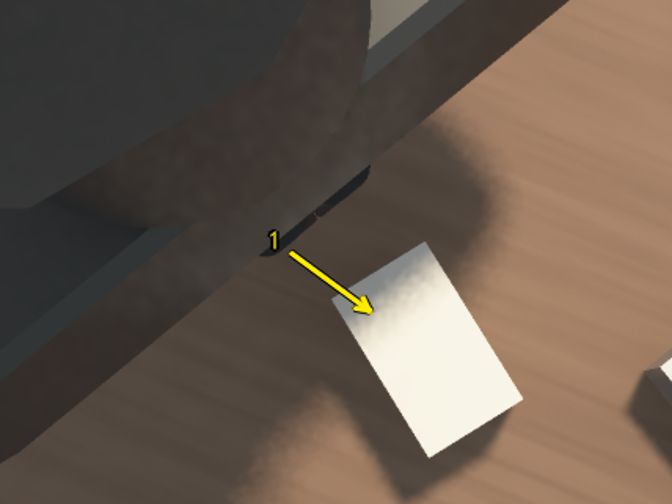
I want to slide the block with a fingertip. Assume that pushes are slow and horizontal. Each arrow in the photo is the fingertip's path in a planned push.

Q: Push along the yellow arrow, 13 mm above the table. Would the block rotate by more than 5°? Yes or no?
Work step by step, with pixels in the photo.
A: The push goes from (291, 253) to (369, 310).
In the photo, it goes mostly right.
The center of mass is at (429, 352).
The push's line passes through the center of mass.
Pushing right, through the center of mass, slides it with almost no turn.
Answer: No
